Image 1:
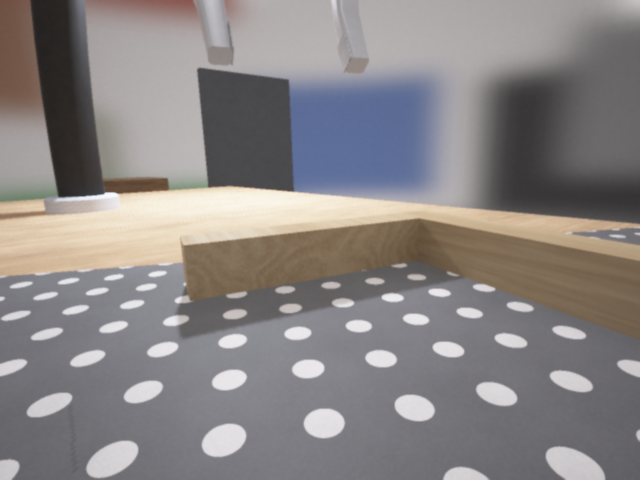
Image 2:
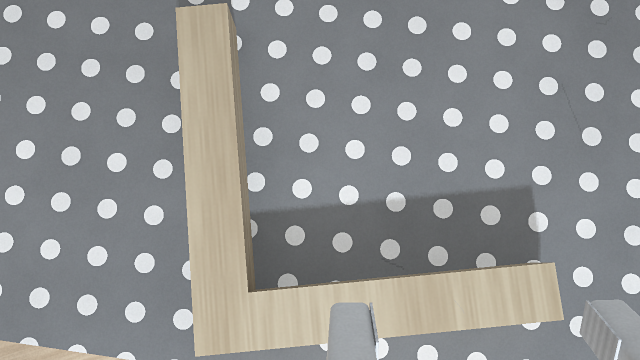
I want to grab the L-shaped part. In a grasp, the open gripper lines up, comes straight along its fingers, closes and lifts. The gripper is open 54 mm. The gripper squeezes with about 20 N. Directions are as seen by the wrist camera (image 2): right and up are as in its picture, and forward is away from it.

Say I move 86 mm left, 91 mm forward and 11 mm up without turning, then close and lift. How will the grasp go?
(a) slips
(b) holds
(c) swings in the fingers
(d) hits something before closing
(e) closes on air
b
